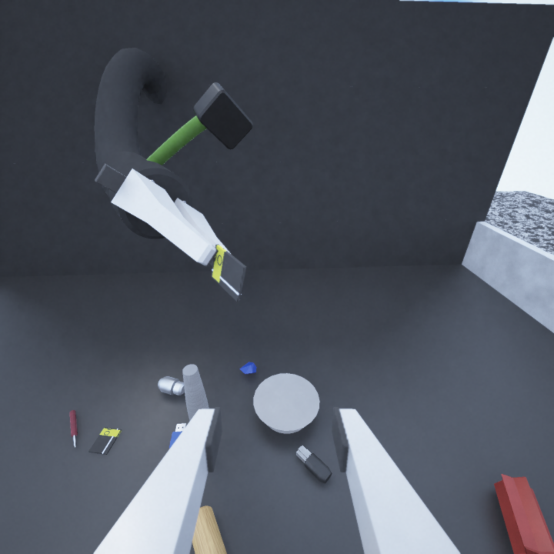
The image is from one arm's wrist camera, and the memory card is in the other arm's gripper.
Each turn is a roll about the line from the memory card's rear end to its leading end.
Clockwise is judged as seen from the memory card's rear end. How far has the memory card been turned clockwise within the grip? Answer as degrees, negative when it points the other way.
30.2
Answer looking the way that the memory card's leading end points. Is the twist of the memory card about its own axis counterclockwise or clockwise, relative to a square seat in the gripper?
clockwise
